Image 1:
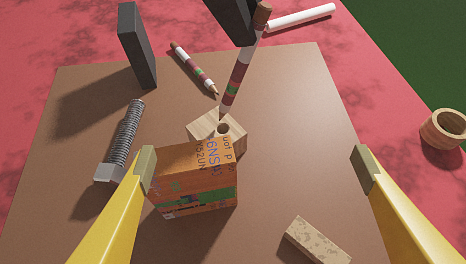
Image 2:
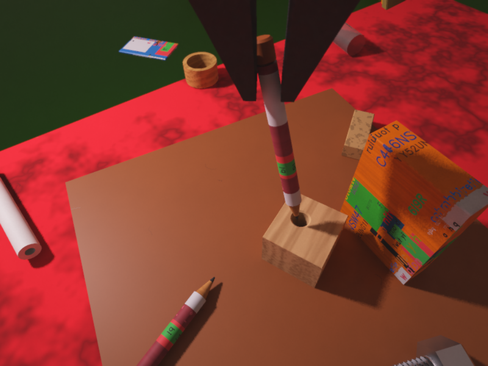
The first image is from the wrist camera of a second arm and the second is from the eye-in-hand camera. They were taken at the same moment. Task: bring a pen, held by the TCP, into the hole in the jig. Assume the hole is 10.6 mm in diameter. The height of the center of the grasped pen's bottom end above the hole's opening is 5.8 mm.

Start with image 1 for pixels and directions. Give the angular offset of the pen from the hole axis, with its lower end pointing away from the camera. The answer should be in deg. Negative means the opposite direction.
-4
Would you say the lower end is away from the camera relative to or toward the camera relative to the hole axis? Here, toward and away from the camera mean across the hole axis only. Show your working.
Image 1: lower end at (219, 120), hole at (222, 128)
Image 2: lower end at (297, 219), hole at (300, 218)
Let g be the gap along the axis, d the offset away from image 1's camera, and s the offset to the right in image 1
s ≈ -2.1 mm
In image 1 it looks 7.0 mm out along the axis: 0.55 g + 0.83 d + 0.01 s = 7.0
In image 2 it looks -0.7 mm out along the axis: 0.54 g - 0.57 d + 0.62 s = -0.7
Solving: g = 5.9 mm, d = 4.5 mm
Final answer: away
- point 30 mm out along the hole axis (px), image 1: (220, 107)
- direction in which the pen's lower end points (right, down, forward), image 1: [-0.30, 0.61, 0.74]
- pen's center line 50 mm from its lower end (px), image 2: (283, 148)
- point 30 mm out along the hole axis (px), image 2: (306, 189)
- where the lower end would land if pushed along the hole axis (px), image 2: (296, 224)
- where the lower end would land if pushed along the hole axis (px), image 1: (219, 124)
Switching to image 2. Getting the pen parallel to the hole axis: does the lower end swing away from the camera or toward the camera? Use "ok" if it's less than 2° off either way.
away
